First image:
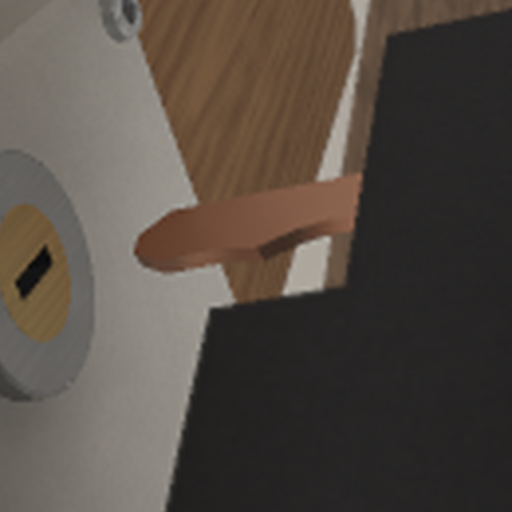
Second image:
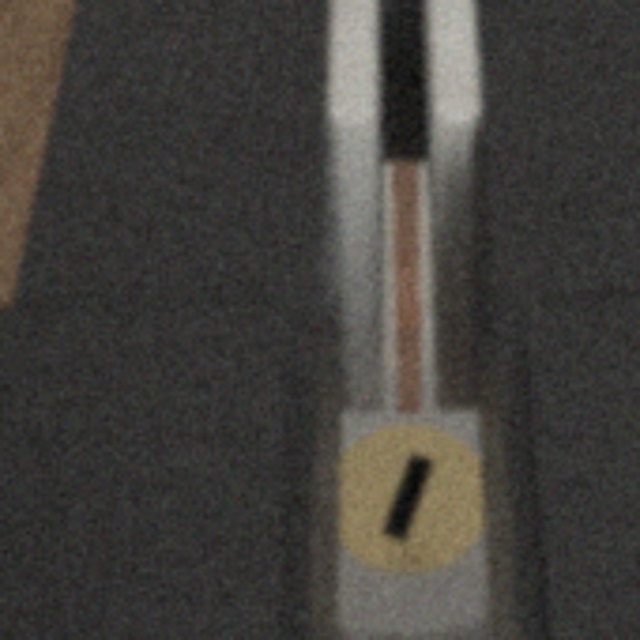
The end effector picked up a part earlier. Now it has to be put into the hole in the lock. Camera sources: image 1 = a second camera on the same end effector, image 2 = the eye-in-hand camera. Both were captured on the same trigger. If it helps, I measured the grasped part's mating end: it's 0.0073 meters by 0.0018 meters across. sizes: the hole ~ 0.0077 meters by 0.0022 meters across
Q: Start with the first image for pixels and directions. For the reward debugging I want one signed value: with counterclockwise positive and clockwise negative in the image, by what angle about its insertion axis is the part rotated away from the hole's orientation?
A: 19°
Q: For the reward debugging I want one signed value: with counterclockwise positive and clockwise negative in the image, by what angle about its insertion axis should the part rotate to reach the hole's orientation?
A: -19°
